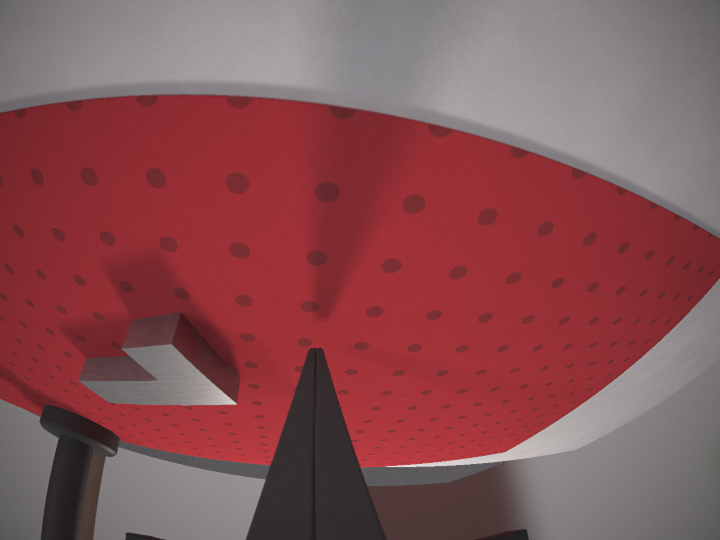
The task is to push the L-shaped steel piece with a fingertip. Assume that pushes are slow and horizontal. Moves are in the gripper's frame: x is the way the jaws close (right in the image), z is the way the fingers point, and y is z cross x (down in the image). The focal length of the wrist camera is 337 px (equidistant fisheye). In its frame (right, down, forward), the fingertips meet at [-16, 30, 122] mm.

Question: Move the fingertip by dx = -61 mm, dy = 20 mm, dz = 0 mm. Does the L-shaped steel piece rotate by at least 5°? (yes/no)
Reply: no

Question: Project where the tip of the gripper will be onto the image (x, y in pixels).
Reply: [187, 373]

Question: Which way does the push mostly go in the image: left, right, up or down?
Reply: left

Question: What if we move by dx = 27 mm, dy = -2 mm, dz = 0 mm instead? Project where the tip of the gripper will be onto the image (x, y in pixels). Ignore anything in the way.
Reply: [388, 345]

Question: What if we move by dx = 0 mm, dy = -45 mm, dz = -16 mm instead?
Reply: [299, 310]

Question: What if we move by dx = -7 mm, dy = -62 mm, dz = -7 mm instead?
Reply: [263, 231]
